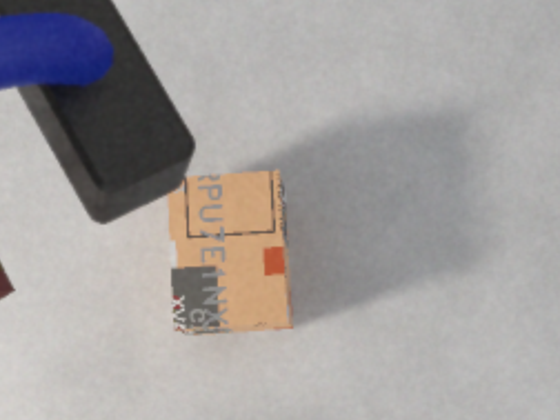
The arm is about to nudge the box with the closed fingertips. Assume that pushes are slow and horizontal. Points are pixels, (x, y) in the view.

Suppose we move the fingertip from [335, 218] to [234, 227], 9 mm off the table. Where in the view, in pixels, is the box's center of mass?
[232, 255]

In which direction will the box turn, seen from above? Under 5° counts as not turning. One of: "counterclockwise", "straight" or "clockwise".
counterclockwise
